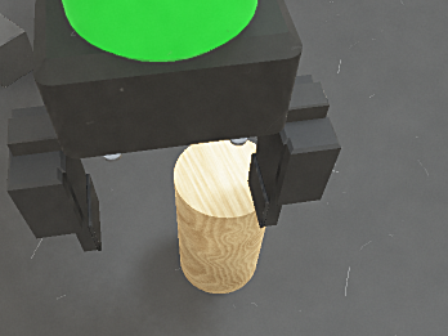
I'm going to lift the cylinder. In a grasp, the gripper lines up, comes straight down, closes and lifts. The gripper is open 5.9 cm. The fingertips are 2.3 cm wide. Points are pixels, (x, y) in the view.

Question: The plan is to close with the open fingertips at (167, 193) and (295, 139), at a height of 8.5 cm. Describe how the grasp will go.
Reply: The fingers miss it, and close on air.
